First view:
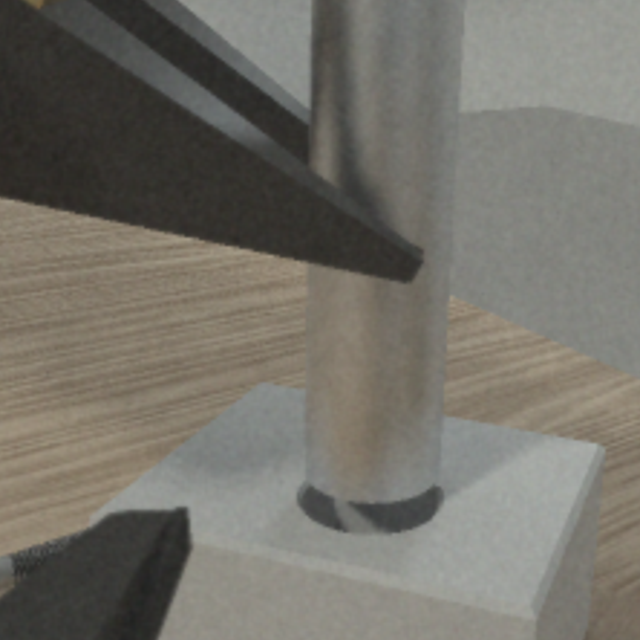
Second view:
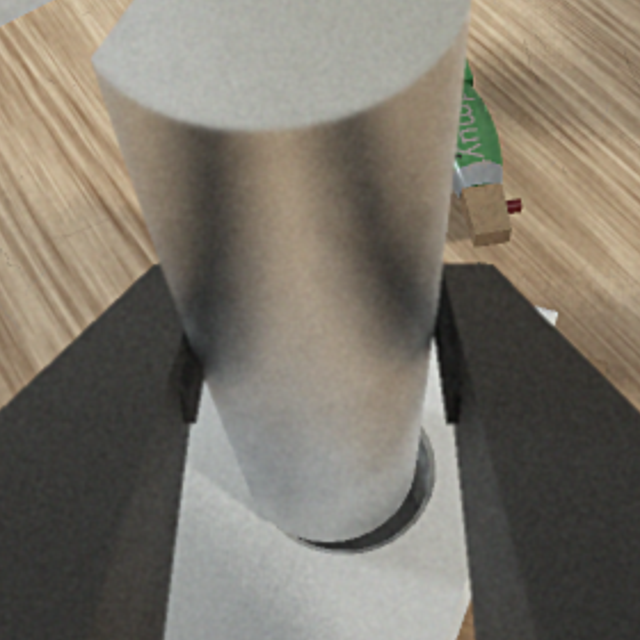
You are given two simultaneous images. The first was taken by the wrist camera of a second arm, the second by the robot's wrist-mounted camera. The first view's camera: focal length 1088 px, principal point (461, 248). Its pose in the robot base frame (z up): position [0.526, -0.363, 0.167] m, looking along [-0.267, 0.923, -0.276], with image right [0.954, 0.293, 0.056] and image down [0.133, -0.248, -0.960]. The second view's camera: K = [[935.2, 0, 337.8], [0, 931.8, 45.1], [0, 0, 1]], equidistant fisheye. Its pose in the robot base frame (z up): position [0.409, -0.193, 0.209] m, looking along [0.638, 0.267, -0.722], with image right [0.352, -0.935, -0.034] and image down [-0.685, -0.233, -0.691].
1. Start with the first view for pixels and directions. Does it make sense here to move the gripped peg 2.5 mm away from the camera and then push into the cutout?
No. That move goes the wrong way. Shift the gripped peg 2.5 mm toward the camera. Then guide it straight in.
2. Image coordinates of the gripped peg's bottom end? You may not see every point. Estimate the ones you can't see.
(372, 468)
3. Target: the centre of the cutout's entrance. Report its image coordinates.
(371, 495)
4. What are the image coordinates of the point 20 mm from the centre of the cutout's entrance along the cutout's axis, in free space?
(374, 407)
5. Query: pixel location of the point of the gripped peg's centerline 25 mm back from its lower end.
(375, 357)
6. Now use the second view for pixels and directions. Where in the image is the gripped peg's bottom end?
(328, 460)
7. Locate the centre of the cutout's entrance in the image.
(344, 468)
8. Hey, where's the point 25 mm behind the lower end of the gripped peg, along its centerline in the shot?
(321, 406)
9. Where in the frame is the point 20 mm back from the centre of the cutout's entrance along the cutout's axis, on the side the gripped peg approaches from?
(340, 429)
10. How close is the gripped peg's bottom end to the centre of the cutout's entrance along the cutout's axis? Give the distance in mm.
4.9 mm
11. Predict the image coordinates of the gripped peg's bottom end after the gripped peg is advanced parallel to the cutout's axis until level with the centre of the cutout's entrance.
(329, 469)
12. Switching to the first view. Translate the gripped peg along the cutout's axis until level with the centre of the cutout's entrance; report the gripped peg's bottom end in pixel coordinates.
(371, 489)
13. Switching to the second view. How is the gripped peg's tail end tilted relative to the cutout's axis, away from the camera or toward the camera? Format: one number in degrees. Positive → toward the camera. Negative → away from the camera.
0.1
